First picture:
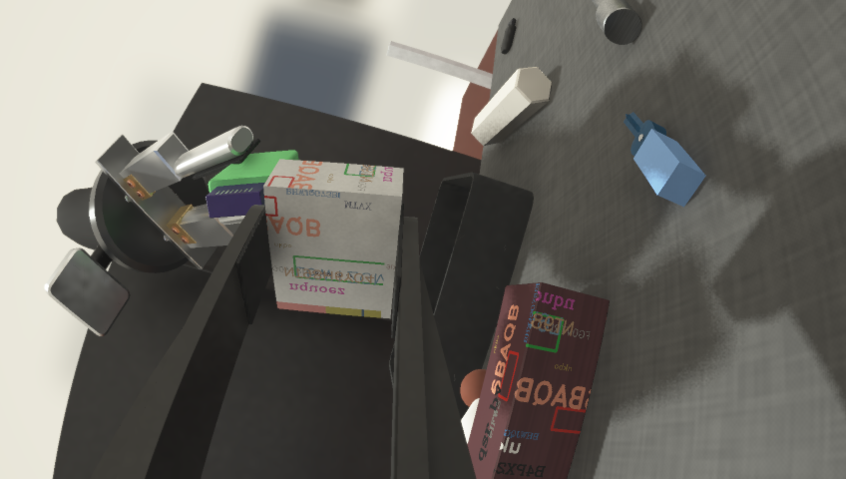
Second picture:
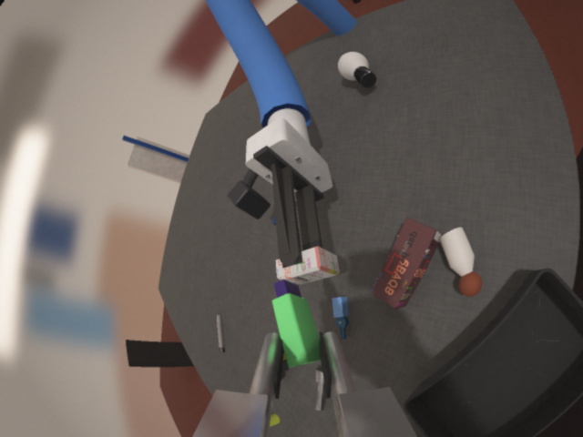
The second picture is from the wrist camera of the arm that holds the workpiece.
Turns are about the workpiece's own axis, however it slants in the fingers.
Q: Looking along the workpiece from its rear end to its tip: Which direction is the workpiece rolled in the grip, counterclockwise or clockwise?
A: counterclockwise
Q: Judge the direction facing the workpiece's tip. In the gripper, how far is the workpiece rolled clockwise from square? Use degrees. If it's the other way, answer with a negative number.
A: 29
